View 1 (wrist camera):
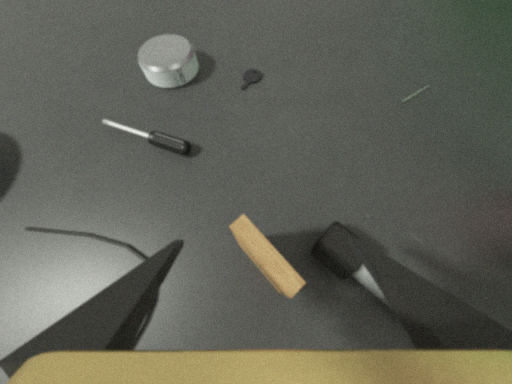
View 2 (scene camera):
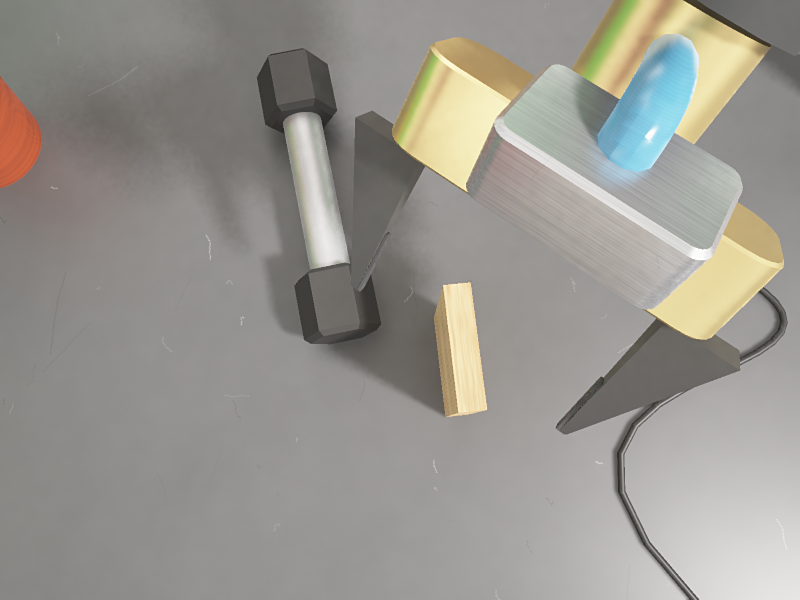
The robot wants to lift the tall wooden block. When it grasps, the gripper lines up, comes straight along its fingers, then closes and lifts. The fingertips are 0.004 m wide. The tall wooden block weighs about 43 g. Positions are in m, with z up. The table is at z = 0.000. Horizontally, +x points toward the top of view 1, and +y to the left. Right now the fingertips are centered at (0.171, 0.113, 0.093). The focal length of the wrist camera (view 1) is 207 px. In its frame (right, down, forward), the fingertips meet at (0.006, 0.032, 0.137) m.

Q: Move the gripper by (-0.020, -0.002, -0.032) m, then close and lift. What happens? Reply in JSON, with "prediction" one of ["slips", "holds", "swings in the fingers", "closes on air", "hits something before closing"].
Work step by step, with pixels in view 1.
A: Open fingertips: (196, 275) and (338, 274)
Their height above the table: 0.061 m
Way in: clear.
The fingers overlap it by 0.021 m from their tips.
Width at the pads: 0.025 m
Once gripped, the pads press on it about 5° from head-on.
Weight: about 43 g
Center of mass: (264, 259)
The pads can hold that.
Answer: {"prediction": "holds"}

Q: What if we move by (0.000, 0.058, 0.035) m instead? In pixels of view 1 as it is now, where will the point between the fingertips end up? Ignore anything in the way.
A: (155, 228)

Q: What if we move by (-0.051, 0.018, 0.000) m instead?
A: (235, 332)

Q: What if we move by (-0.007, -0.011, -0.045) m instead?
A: (277, 258)

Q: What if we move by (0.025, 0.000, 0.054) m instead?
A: (267, 166)

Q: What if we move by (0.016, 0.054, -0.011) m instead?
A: (192, 221)

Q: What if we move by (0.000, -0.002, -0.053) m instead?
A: (266, 251)

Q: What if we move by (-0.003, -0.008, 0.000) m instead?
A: (277, 245)

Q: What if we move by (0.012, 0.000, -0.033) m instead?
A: (264, 233)
